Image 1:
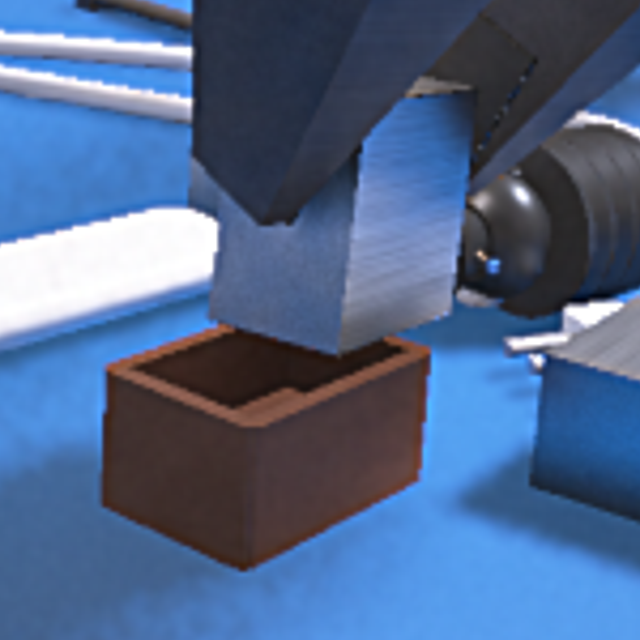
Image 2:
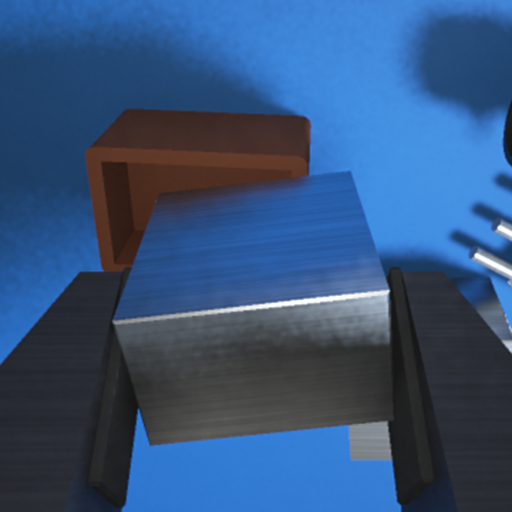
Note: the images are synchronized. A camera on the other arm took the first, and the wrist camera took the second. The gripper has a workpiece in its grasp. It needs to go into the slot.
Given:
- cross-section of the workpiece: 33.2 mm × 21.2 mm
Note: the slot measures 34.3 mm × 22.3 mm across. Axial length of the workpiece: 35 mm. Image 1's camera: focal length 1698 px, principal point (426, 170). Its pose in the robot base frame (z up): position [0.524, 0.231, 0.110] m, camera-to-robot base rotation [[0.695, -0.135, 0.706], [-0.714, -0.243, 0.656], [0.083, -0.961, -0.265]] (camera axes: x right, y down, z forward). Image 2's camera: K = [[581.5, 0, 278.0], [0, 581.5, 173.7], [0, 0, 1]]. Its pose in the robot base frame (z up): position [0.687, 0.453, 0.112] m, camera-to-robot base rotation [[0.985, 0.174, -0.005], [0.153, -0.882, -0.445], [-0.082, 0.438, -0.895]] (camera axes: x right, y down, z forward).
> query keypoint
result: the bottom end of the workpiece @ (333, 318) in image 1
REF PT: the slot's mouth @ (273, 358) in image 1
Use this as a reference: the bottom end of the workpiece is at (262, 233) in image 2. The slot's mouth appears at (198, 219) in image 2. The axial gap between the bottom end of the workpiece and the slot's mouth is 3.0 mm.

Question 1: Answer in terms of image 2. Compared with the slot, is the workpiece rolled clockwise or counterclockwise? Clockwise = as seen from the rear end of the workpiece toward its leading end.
counterclockwise
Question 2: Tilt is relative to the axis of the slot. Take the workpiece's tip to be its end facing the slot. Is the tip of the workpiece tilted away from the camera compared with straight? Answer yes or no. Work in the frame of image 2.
yes
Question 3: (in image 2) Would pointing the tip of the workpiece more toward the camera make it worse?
No
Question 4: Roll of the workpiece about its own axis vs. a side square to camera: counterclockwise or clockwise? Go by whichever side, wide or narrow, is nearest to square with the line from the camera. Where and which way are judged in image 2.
counterclockwise
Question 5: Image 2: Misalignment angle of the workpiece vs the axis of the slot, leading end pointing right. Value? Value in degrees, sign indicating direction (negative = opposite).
-5
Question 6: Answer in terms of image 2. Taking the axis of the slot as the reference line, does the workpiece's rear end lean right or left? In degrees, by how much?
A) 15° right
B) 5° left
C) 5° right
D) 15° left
C
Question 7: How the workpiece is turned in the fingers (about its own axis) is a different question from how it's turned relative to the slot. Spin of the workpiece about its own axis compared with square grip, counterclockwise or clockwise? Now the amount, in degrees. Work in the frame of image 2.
counterclockwise, 8°
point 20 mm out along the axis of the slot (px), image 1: (282, 221)
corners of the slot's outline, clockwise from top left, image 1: (127, 367), (293, 308), (410, 350), (251, 417)
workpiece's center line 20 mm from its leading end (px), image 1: (349, 183)
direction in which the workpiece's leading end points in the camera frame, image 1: [-0.12, 0.98, 0.17]
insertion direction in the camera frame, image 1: [-0.08, 0.96, 0.27]
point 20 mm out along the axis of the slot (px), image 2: (171, 285)
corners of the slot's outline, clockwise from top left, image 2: (100, 161), (291, 170), (288, 274), (114, 264)
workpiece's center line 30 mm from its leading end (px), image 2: (261, 349)
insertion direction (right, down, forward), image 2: [0.08, -0.44, 0.90]
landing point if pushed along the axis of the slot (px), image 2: (264, 225)
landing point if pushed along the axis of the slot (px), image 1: (331, 337)
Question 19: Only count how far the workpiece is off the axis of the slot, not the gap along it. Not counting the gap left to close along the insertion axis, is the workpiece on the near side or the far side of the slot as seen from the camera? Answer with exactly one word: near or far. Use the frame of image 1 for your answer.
far
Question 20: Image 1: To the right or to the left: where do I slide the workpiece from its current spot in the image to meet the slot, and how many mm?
To the left, 8.0 mm
